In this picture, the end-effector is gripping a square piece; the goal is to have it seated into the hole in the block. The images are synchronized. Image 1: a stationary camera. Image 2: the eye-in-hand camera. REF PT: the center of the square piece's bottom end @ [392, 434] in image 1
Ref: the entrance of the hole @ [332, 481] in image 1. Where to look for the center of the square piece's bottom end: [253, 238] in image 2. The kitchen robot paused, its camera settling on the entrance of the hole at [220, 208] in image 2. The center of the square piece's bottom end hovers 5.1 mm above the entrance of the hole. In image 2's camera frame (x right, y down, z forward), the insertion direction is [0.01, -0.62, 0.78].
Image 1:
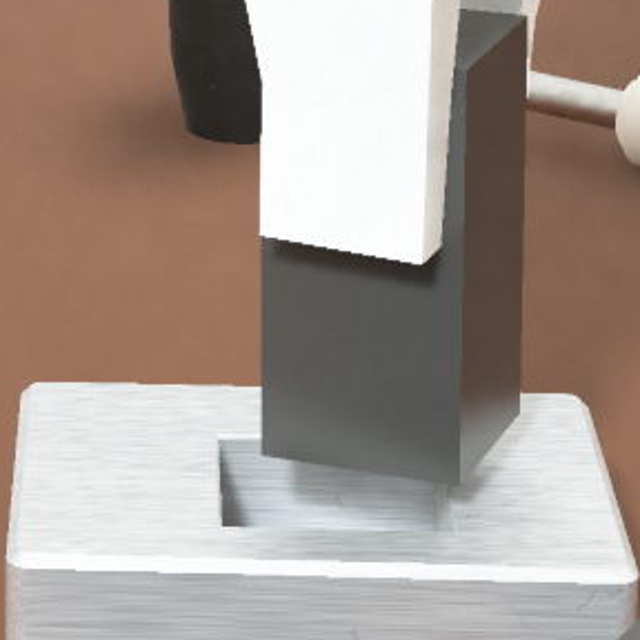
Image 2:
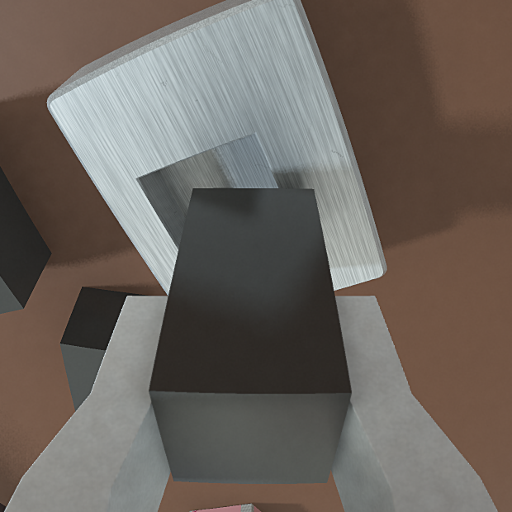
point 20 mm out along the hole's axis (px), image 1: [336, 348]
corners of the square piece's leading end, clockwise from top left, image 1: [329, 384], [520, 413], [459, 486], [260, 455]
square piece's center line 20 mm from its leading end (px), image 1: [393, 301]
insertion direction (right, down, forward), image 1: [0.00, 0.97, 0.26]
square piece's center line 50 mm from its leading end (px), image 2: [250, 400]
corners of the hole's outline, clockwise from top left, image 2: [137, 179], [254, 134], [298, 236], [192, 269]
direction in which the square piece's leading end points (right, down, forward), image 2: [0.01, -0.60, 0.80]
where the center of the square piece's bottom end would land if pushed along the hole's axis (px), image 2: [253, 226]
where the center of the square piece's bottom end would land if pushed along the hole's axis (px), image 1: [390, 467]

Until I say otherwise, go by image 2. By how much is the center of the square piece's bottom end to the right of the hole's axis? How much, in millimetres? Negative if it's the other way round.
+8.8

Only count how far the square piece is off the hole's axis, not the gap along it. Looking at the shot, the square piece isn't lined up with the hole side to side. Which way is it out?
Right

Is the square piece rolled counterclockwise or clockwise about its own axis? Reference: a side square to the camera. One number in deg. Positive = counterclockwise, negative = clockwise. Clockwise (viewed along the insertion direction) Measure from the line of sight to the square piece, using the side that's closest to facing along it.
+1

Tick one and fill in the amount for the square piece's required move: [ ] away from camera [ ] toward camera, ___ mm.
Toward camera, 5.2 mm

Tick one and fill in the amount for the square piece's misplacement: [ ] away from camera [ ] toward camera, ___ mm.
Away from camera, 5.2 mm

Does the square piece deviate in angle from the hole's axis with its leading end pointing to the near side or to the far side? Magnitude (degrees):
far side, 1°

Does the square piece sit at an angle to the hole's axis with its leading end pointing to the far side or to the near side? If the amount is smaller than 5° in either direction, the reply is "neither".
neither

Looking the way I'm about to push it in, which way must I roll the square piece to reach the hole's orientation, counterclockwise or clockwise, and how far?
Counterclockwise, 22°.

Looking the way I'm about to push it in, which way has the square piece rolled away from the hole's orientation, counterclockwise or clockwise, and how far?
Clockwise, 22°.
